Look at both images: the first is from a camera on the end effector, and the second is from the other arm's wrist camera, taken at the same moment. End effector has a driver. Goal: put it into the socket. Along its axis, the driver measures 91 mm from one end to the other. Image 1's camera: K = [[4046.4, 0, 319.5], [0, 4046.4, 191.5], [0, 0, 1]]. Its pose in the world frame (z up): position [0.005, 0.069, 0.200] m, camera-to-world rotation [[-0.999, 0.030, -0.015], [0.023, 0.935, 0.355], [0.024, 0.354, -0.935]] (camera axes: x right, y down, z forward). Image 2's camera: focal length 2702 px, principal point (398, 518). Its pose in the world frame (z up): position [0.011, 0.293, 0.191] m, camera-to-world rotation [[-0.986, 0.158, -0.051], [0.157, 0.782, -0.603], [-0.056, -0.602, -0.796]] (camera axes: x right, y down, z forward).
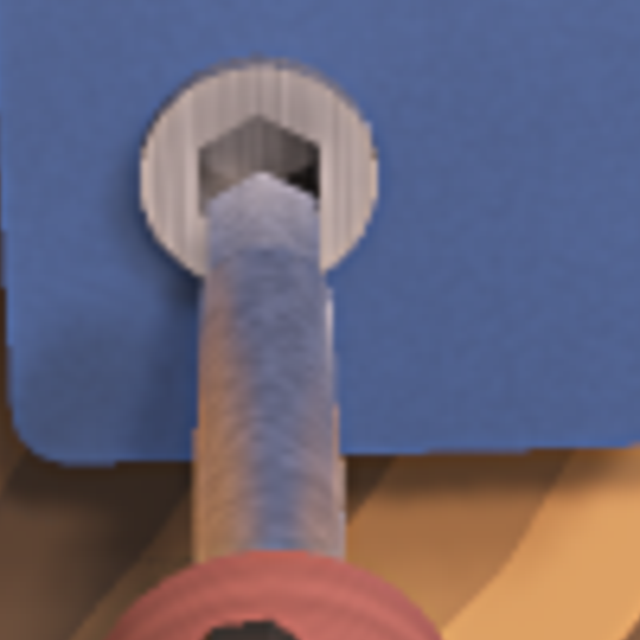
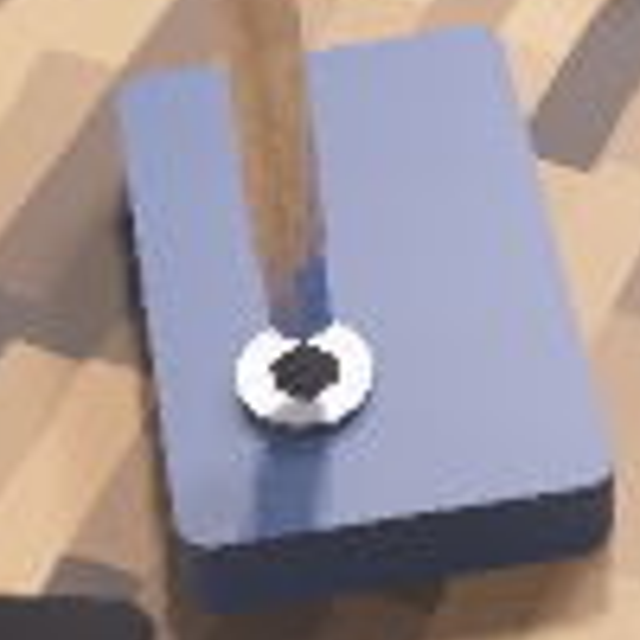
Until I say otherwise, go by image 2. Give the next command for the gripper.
It's lined up and straight, so slide it straight in.
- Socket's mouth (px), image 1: (259, 180)
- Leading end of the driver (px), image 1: (263, 226)
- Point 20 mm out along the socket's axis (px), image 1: (263, 336)
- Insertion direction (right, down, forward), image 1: [-0.02, -0.35, 0.93]
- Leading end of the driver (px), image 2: (300, 320)
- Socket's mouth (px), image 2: (304, 371)
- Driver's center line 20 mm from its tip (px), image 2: (277, 154)
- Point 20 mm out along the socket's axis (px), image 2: (284, 213)
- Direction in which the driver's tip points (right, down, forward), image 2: [0.06, 0.60, 0.80]
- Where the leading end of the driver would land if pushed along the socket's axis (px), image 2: (306, 370)
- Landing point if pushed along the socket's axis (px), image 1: (262, 178)
